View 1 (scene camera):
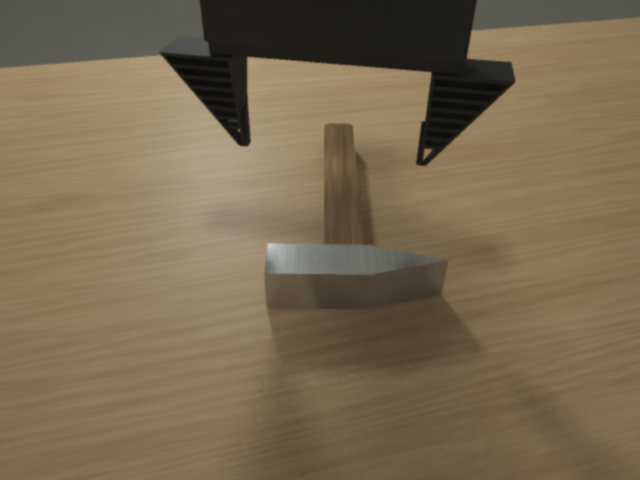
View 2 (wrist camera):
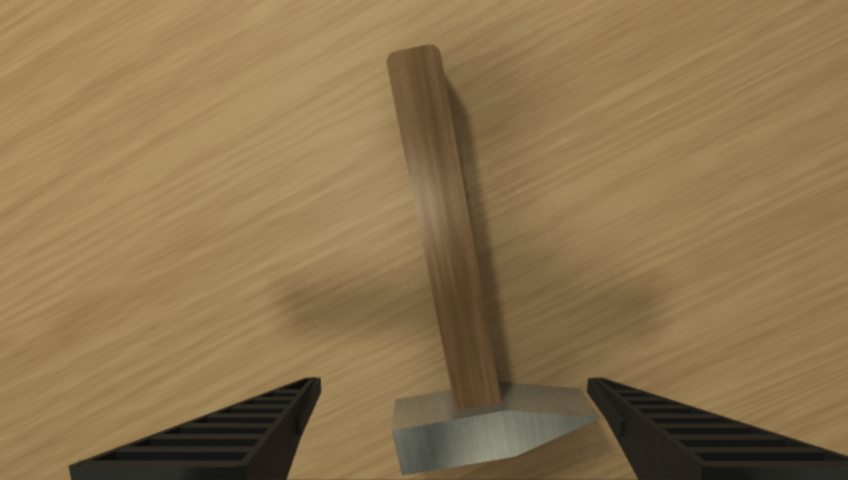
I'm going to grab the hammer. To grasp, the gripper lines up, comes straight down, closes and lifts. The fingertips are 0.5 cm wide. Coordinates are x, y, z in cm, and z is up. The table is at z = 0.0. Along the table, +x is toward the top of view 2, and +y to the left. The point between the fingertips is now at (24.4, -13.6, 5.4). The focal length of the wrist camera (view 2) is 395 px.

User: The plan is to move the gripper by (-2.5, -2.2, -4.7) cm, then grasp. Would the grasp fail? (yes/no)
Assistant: no

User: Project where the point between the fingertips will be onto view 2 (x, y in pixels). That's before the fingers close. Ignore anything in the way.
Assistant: (495, 377)
